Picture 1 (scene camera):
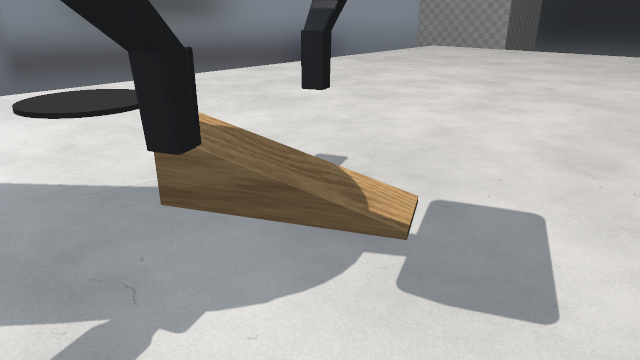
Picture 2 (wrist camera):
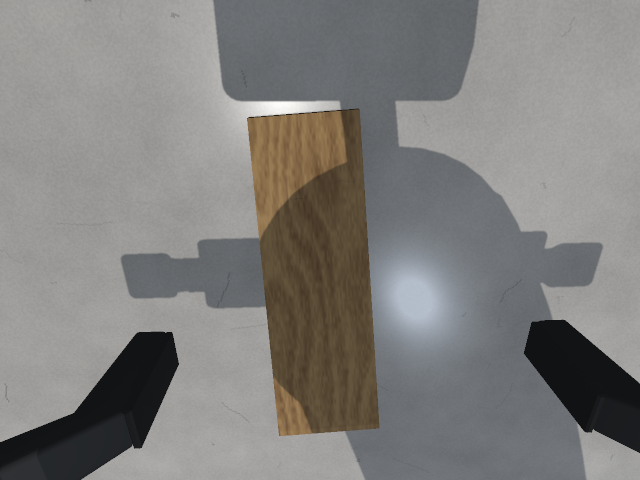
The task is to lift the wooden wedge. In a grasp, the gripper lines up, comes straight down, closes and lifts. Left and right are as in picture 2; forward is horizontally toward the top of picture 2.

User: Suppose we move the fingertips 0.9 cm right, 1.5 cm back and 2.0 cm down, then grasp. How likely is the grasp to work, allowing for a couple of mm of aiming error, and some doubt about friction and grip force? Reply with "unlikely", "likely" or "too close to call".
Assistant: too close to call

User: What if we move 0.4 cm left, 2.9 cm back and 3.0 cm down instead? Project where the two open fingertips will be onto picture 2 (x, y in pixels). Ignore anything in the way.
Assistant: (203, 359) and (454, 351)

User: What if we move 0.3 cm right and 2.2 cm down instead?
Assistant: (208, 300) and (498, 292)

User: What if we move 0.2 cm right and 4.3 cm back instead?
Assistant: (205, 464) and (502, 453)
